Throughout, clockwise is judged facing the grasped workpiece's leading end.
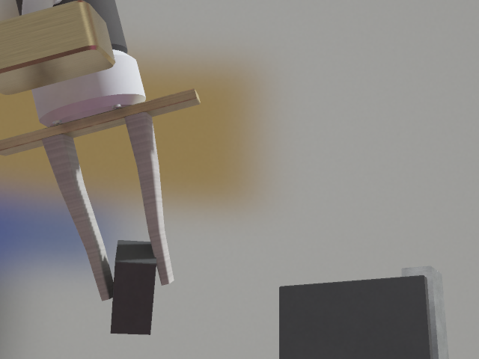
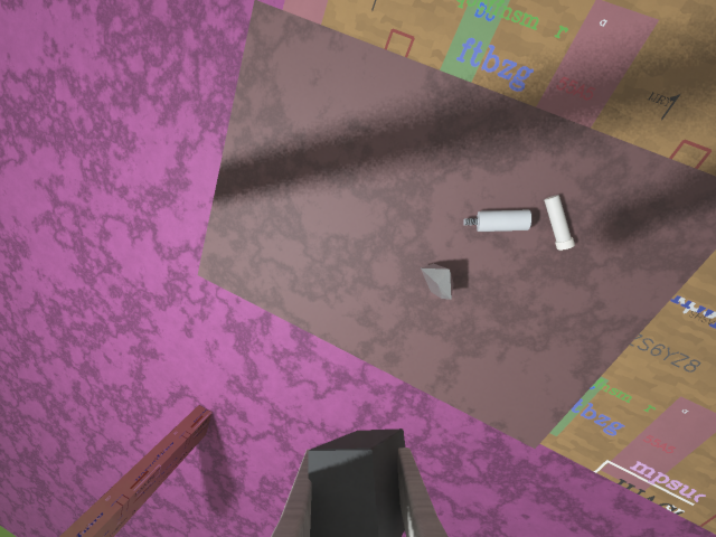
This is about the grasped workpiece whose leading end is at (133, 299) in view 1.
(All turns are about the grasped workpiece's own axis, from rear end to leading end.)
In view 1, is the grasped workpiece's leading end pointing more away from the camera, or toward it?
Toward
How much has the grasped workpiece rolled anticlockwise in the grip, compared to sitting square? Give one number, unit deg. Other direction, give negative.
-21.1
